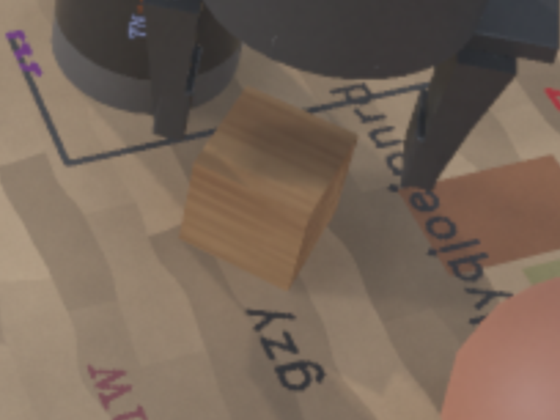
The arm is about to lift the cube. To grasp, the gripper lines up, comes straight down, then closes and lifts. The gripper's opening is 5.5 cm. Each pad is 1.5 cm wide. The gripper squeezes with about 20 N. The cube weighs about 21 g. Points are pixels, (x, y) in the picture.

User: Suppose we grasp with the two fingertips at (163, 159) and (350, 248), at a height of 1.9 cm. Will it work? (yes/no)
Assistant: yes
